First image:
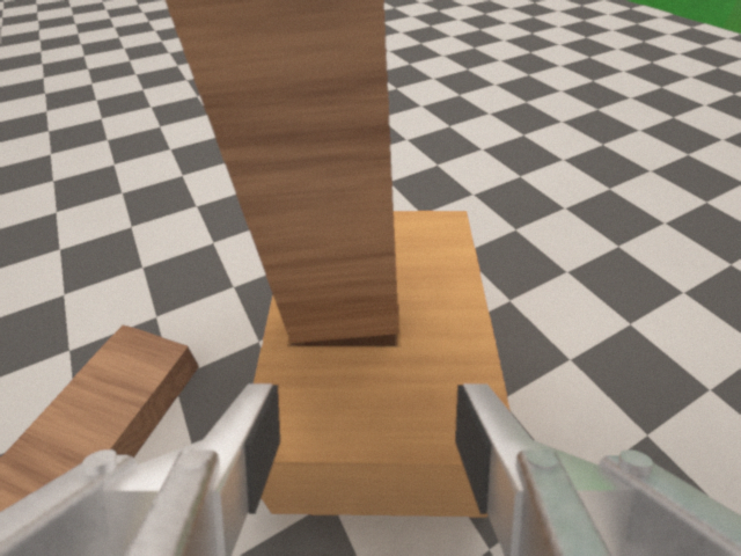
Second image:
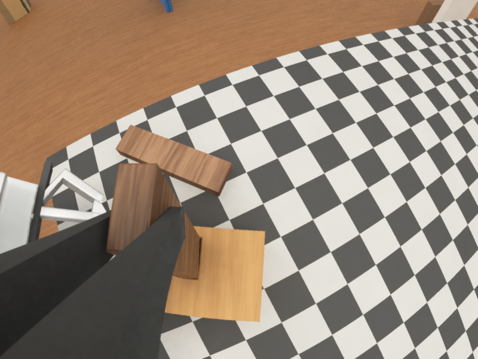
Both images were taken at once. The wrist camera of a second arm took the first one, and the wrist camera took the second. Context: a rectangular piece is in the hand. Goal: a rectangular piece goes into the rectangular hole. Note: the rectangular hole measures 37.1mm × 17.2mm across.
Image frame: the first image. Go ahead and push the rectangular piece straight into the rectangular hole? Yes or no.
No. Tilt the rectangular piece's back end 3 degrees right, pivoting on its tip. Roll it 4 degrees clockwise, as seen from its back end. Then push it straight in.
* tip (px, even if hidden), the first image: (344, 320)
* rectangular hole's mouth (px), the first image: (345, 324)
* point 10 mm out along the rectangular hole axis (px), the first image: (343, 306)
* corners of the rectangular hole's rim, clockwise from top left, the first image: (296, 305), (396, 305), (397, 344), (290, 344)
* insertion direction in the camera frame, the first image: [0.02, 0.68, 0.74]
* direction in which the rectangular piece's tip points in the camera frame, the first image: [0.08, 0.68, 0.73]
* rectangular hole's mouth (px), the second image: (189, 257)
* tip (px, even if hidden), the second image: (189, 257)
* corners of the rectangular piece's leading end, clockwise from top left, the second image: (181, 237), (198, 237), (197, 277), (180, 276)
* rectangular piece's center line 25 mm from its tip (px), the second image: (184, 252)
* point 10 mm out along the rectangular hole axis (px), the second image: (187, 256)
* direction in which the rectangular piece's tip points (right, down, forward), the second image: [-0.01, 0.41, 0.91]
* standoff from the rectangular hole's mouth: 2.5 mm
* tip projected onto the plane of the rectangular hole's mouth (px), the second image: (189, 257)
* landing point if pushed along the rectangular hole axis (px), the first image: (345, 324)
